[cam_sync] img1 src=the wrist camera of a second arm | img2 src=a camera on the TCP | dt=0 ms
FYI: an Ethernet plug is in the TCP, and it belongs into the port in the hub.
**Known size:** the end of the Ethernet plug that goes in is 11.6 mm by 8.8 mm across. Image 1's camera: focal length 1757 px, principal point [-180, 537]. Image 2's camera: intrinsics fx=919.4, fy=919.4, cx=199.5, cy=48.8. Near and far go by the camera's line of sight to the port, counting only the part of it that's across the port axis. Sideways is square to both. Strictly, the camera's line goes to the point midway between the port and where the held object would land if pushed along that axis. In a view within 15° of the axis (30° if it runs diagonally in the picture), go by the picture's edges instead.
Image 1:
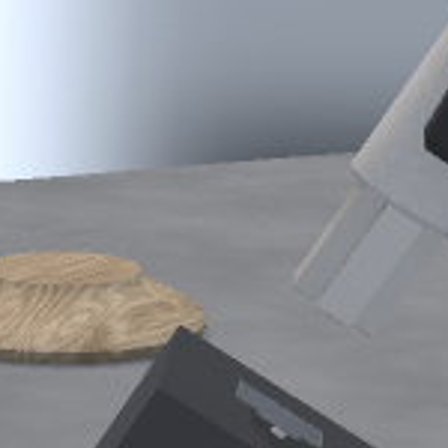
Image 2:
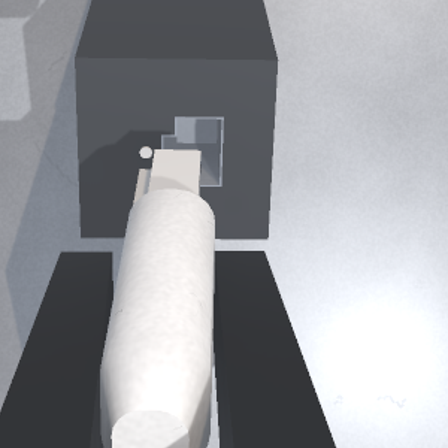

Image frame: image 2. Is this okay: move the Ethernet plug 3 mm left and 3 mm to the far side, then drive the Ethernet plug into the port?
No. That move goes the wrong way. Swing the Ethernet plug's back end 2 degrees right, pivoting on its tip. Shift the Ethernet plug 3 mm right and 3 mm to the far side. Then push it straight in.
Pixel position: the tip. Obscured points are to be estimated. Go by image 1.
[332, 305]
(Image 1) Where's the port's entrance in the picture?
[279, 414]
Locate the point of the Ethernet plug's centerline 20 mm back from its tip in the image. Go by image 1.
[432, 168]
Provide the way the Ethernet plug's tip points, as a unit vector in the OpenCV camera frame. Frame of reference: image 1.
[-0.46, 0.75, 0.47]
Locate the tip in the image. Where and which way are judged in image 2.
[177, 184]
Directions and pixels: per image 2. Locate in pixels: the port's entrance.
[198, 152]
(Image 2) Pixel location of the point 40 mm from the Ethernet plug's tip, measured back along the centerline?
[158, 373]
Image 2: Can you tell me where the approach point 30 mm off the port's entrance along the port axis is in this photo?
[201, 258]
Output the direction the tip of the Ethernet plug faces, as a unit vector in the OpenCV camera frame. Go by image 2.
[0.03, -0.36, 0.93]
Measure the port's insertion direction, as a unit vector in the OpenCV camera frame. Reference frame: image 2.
[-0.01, -0.37, 0.93]
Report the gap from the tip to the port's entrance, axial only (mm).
16 mm
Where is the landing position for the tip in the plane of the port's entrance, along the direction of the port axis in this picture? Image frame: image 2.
[178, 134]
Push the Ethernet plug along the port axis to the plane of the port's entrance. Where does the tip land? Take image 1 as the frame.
[257, 408]
